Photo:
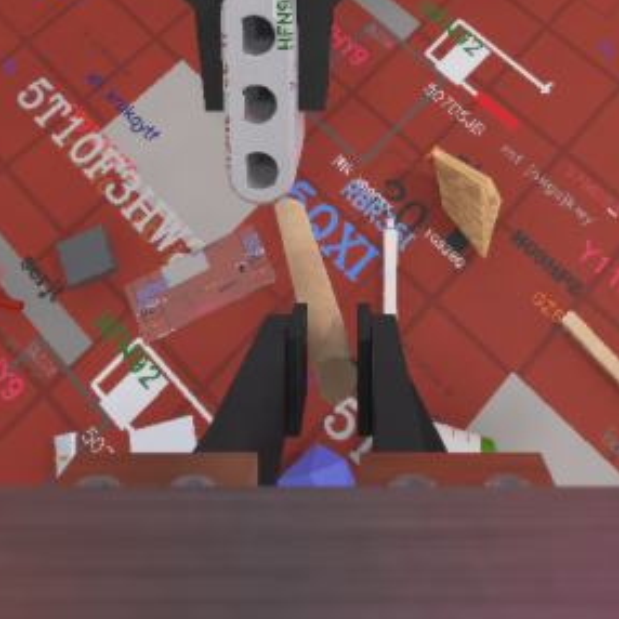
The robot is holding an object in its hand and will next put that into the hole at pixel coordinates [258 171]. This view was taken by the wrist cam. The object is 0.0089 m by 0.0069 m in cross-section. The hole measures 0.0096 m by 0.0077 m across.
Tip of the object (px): (287, 214)
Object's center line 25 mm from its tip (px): (300, 260)
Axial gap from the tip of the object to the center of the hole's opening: 1.4 mm
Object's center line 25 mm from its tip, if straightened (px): (277, 260)
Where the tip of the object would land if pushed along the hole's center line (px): (288, 212)
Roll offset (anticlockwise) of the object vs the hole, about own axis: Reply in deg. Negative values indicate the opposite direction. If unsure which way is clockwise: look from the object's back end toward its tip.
14
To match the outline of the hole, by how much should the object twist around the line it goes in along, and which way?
Clockwise, 14°.
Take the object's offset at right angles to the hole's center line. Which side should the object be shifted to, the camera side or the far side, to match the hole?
The camera side, 8.1 mm.
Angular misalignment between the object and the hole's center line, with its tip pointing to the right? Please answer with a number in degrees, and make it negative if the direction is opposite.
-11
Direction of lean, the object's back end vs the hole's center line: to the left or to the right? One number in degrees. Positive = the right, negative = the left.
11
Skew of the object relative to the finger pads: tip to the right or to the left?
Left
